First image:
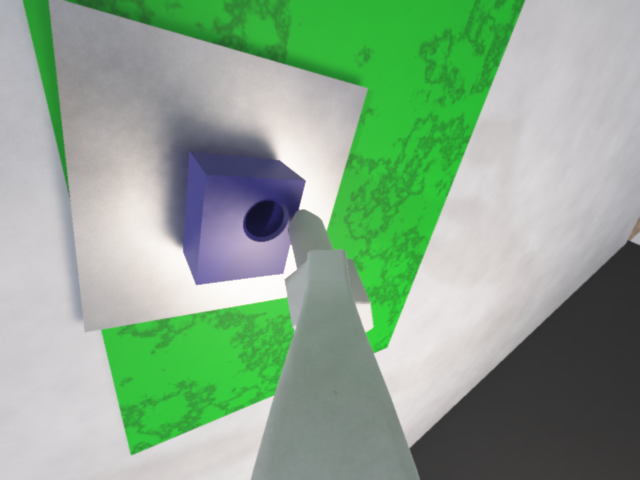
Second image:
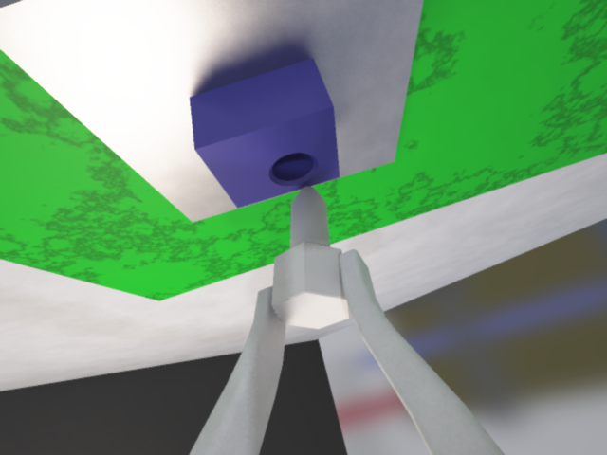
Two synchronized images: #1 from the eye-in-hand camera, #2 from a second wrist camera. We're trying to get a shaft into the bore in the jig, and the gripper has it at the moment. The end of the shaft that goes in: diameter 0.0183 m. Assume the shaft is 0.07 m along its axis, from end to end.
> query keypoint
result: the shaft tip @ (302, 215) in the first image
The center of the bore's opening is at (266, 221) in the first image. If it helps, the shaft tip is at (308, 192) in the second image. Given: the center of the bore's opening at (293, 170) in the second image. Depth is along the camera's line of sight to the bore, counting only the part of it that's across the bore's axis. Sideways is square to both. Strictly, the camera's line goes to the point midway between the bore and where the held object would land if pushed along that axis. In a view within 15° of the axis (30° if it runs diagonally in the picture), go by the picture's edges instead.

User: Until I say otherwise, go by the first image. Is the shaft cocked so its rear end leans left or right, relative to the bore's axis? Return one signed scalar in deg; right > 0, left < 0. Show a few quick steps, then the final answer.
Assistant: Leading end at (302, 215)
20 mm back along its center line: (309, 239)
If it were straight, that would be at (321, 234)
The difference has a component of 12.9 px left
At about 2.07 px/mm, that's 12.9 / 2.07 = 6.2 mm
Its rear end leans asin(6.2 / 20) = 18° that way, so its leading end points right
Final answer: -18
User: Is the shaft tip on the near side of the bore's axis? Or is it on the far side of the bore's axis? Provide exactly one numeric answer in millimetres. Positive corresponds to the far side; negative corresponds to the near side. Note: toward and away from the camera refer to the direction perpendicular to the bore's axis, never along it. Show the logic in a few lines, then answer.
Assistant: The first image: leading end at (302, 215), bore at (266, 221)
The second image: leading end at (308, 192), bore at (293, 170)
Let g be the gap along the axis, d the offset away from the first image's camera, and s the offset to the right in the first image
s ≈ 15.3 mm
In the first image it looks 9.7 mm out along the axis: 0.6 g + 0.8 d - 0.06 s = 9.7
In the second image it looks 4.3 mm across the axis (right is positive): -0.64 d + 0.77 s = 4.3
Solving: g = 2.1 mm, d = 11.7 mm
Final answer: +11.7
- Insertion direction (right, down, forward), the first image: [-0.51, -0.50, 0.70]
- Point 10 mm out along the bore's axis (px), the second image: (298, 186)
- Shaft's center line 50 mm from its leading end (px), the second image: (311, 269)
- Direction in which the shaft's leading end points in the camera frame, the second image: [-0.01, -0.75, 0.66]
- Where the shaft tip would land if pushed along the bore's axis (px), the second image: (307, 188)
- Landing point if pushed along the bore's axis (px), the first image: (300, 213)
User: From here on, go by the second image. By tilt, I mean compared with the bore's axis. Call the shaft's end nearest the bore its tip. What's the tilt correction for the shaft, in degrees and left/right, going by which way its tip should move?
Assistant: 10° left
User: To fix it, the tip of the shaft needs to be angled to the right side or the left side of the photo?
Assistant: It needs to be angled to the left side.
